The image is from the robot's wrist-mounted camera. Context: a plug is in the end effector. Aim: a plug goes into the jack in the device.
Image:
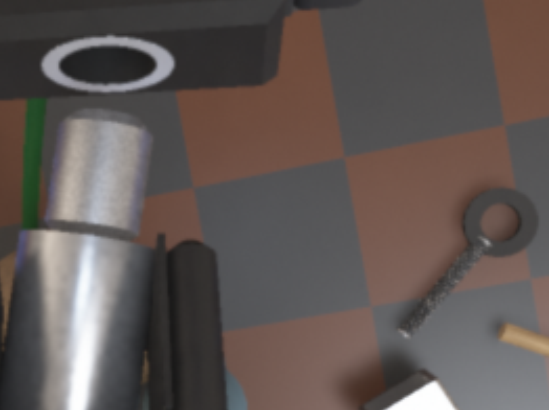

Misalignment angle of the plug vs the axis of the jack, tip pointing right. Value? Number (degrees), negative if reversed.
8

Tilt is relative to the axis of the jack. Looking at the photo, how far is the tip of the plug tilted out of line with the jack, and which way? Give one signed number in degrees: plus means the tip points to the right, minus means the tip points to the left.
8°

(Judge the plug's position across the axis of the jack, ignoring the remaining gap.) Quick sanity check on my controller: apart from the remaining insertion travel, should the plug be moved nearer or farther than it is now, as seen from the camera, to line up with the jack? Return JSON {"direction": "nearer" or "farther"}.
{"direction": "farther"}

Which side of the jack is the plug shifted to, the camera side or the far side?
The camera side, 1.6 mm.

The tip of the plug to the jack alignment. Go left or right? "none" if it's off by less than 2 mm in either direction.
none

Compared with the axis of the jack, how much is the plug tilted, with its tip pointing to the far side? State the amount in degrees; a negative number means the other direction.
-8

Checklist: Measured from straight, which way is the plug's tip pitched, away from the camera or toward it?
The tip is pitched 8° toward the camera.

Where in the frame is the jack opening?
[107, 65]

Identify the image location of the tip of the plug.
[107, 117]

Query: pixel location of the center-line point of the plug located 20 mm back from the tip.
[82, 296]

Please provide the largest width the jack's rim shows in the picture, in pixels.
99

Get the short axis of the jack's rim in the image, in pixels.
41

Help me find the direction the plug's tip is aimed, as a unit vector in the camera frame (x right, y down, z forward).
[0.14, -0.99, 0.02]

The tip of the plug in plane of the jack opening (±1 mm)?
No

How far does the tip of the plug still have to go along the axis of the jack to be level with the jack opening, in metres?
0.0068 m

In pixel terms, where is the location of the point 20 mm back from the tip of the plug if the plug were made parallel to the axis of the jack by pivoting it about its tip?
[107, 295]

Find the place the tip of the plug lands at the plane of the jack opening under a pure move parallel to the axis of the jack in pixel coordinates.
[107, 60]

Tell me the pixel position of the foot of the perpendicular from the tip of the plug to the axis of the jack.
[107, 122]

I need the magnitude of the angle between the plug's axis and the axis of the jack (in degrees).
11
